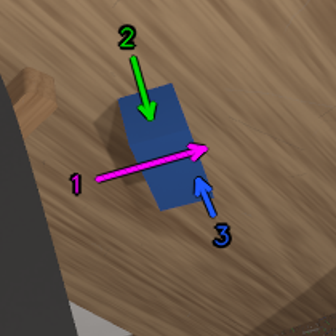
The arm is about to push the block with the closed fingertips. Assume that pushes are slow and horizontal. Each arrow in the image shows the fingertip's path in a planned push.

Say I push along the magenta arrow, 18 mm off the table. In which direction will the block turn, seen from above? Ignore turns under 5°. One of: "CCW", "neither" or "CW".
CCW
